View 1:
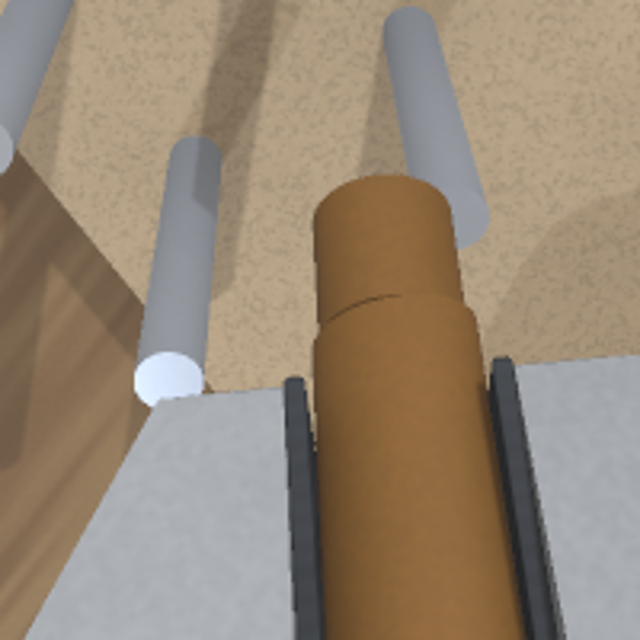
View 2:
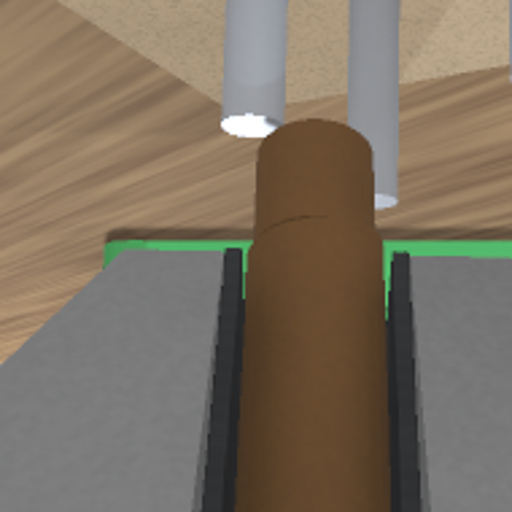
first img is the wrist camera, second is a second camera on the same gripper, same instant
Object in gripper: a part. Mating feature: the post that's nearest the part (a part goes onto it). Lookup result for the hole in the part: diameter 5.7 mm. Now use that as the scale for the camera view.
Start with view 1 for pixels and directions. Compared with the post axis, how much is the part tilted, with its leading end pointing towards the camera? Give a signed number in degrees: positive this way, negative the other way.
21.7

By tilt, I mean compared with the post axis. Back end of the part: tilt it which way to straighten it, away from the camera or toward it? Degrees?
Toward the camera, 21.7°

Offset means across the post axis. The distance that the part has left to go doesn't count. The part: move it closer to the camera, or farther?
Farther

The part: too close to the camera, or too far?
Too close
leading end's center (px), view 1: x=381, y=216
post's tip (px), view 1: x=453, y=218
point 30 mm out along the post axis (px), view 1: x=519, y=496
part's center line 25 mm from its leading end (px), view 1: x=415, y=550
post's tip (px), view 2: x=252, y=126
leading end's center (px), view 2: x=315, y=156
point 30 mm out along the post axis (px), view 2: x=241, y=478
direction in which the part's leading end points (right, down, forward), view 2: [0.00, -0.85, 0.52]
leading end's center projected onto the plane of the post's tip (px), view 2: x=315, y=135
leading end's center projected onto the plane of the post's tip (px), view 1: x=379, y=203
